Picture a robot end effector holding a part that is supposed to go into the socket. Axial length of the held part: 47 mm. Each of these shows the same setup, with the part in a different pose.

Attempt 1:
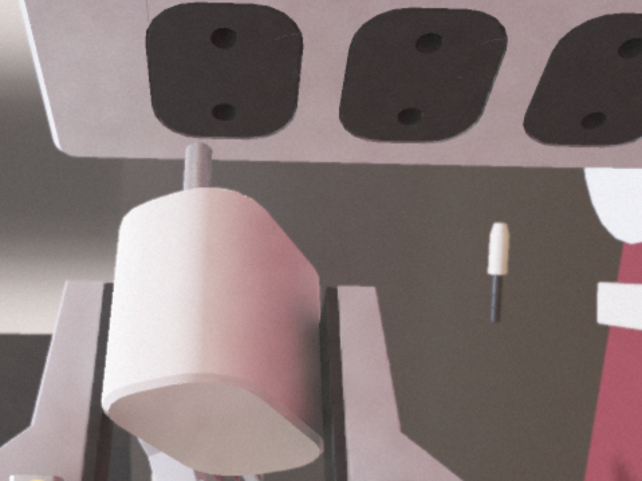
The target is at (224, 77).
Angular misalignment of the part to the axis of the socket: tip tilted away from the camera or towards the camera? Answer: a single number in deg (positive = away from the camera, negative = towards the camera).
0
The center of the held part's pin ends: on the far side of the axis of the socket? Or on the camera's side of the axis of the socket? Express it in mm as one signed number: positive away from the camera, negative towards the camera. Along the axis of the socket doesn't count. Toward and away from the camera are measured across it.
2.4

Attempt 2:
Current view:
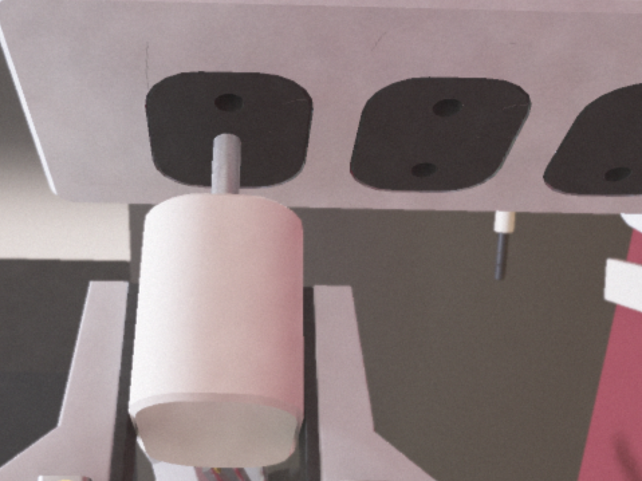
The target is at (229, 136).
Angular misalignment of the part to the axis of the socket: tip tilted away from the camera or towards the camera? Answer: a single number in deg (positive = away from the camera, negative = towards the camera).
0

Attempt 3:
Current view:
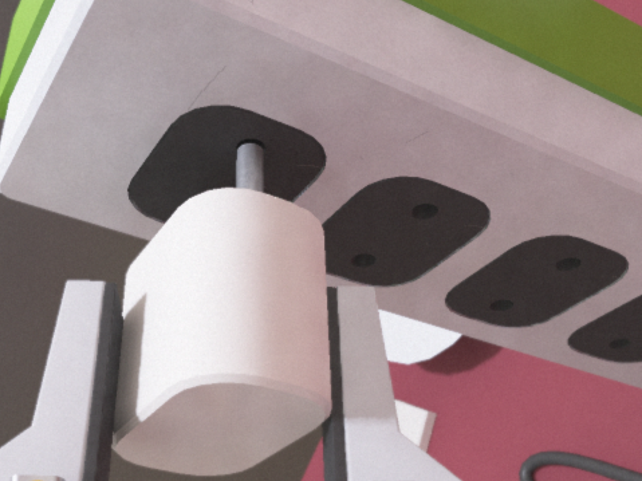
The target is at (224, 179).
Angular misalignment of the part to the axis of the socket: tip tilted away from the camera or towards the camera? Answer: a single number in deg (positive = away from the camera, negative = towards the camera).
0
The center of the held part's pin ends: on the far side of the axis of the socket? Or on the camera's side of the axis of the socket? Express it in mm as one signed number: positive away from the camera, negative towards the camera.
0.2

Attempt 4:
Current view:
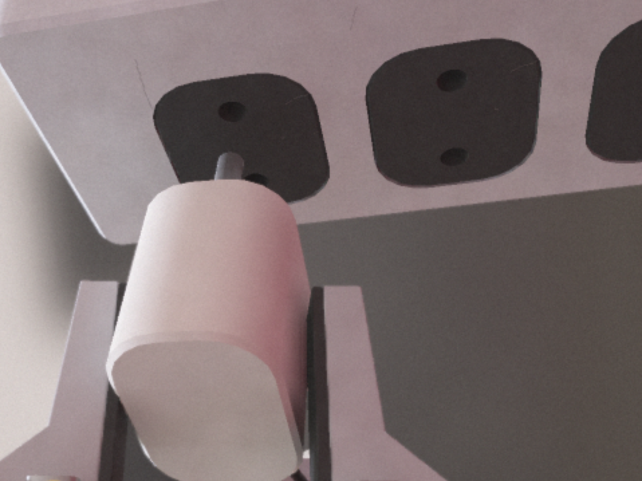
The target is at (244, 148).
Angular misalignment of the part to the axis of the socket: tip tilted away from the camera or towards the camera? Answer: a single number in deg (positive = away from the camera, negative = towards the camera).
10
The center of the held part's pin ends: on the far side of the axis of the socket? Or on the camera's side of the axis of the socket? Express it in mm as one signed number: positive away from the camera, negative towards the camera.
6.0

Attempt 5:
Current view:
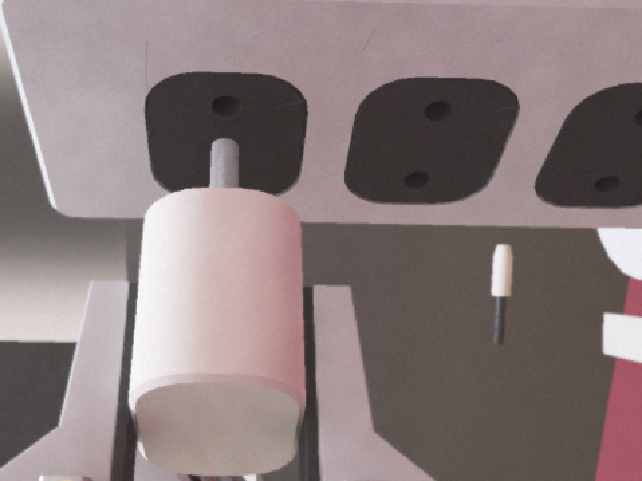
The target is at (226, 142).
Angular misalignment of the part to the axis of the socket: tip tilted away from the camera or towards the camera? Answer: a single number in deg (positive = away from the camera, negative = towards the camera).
0
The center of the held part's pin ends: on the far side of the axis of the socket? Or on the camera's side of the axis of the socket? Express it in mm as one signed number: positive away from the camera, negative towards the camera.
0.0

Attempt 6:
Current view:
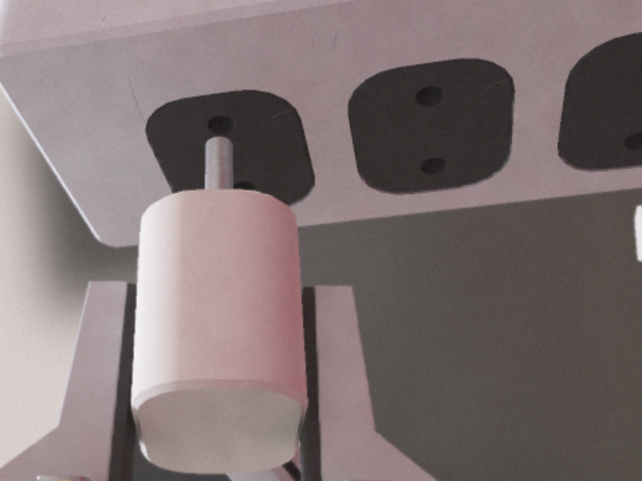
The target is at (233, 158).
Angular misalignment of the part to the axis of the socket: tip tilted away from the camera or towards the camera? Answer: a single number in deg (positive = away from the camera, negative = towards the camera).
-2
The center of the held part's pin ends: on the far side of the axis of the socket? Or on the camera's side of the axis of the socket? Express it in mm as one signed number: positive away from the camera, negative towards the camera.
-6.6

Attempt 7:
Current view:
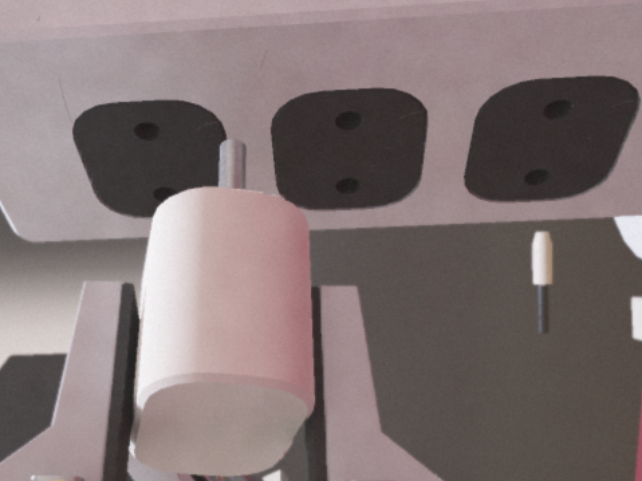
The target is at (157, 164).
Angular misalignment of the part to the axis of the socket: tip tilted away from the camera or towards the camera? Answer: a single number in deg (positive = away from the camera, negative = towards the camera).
0
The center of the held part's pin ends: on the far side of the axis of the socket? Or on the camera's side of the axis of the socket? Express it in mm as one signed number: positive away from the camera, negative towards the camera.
-10.7

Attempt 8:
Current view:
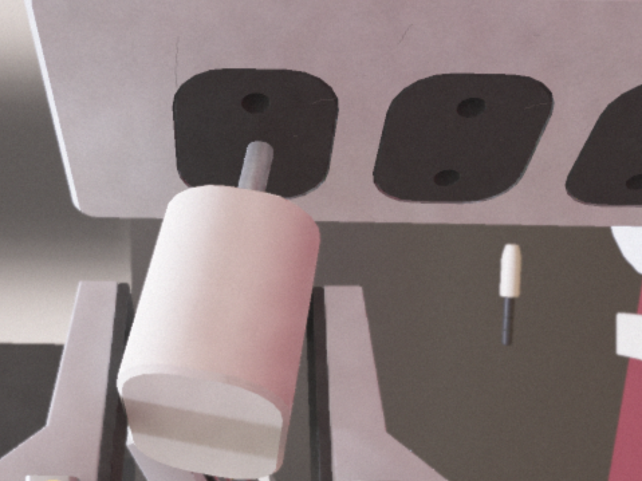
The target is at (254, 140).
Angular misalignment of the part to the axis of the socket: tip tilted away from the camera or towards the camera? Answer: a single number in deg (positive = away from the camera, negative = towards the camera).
1
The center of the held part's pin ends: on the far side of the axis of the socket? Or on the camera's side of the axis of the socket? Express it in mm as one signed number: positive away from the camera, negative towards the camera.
2.4
